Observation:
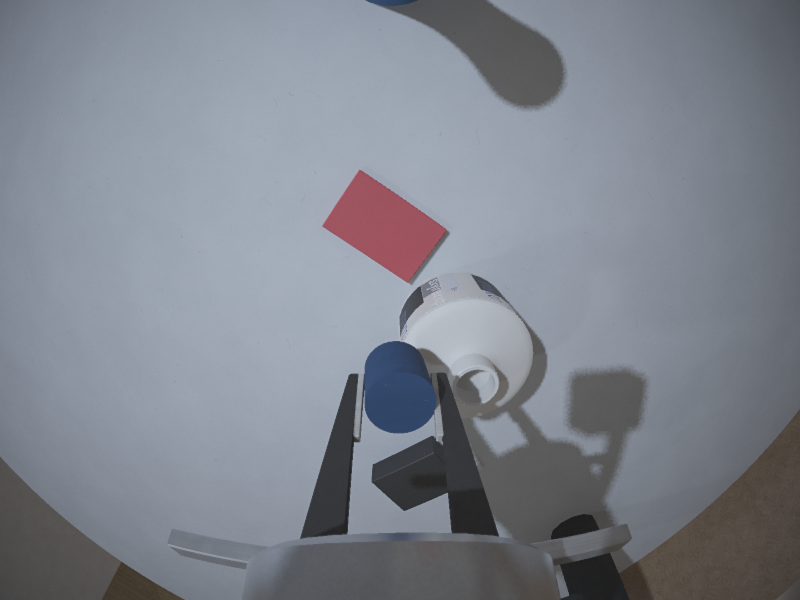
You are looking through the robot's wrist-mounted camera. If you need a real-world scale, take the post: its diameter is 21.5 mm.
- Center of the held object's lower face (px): (394, 368)
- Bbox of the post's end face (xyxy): [452, 366, 498, 405]
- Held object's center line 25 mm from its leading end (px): (400, 399)
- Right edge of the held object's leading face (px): (424, 362)
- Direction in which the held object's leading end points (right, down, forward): [-0.08, -0.27, 0.96]
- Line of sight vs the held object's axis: 27°
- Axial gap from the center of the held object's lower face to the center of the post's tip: 1.4 mm
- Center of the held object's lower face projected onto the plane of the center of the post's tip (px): (394, 367)
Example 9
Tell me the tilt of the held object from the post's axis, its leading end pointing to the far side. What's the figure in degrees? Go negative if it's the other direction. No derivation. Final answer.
3
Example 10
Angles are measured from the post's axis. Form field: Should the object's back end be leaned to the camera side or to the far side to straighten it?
The back end should be leaned 3° to the far side.
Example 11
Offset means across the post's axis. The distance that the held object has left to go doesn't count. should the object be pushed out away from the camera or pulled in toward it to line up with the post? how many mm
pushed out away from the camera, 17.4 mm
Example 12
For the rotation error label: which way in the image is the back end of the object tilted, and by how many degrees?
Right, 5°
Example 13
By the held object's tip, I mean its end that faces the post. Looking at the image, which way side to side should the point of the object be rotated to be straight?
Right
